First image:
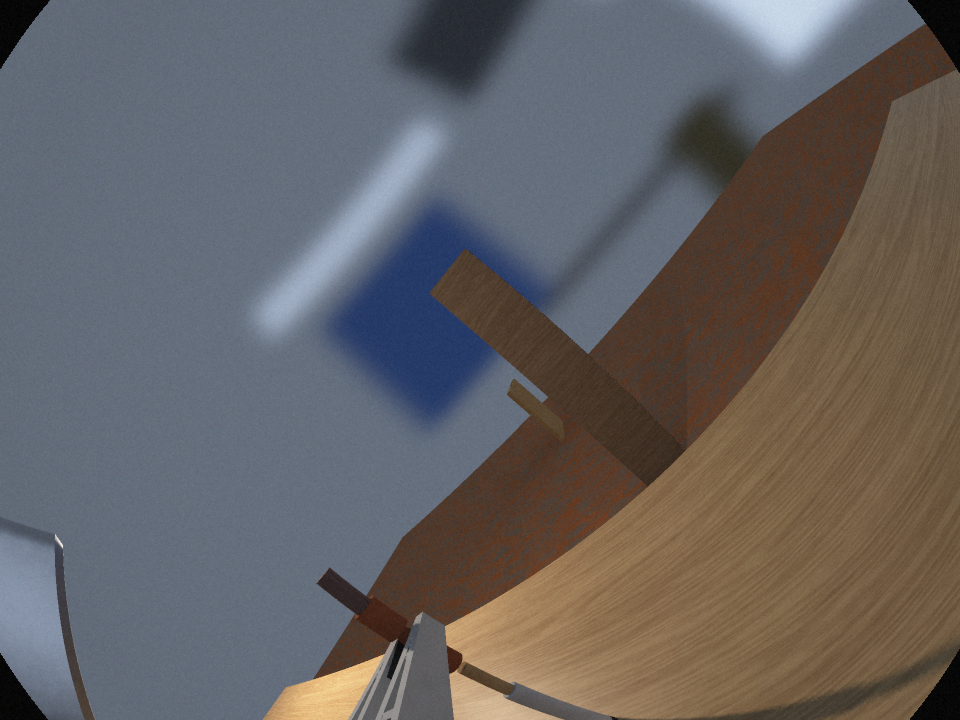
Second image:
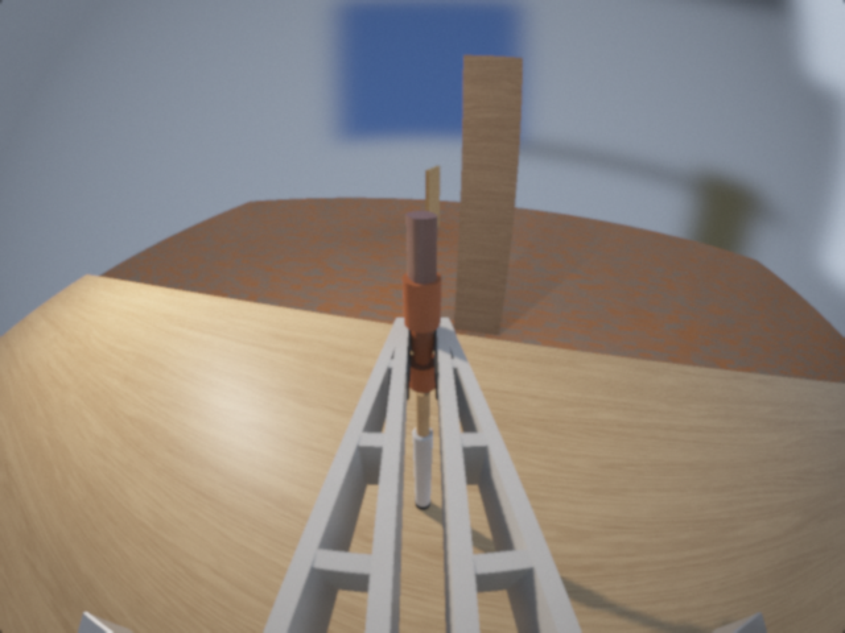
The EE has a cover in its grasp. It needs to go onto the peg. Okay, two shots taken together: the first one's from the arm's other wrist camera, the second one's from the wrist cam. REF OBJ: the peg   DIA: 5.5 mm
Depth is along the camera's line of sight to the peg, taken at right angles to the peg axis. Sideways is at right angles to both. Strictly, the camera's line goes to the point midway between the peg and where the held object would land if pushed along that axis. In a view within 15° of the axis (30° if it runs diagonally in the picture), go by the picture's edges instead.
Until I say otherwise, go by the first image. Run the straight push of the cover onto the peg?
Yes. It's lined up and straight, so push it straight on.
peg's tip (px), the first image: (461, 667)
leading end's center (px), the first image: (454, 663)
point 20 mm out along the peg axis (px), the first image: (419, 643)
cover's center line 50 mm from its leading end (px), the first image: (343, 591)
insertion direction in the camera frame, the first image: [0.75, 0.66, -0.02]
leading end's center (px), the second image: (422, 383)
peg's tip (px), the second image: (423, 390)
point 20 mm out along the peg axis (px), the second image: (423, 346)
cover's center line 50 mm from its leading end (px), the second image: (421, 247)
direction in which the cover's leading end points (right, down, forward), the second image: [0.00, 0.85, 0.53]
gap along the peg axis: 3.4 mm
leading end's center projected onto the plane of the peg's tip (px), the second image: (422, 390)
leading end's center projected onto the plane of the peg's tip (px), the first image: (461, 667)

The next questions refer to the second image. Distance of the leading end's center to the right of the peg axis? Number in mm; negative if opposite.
-0.1
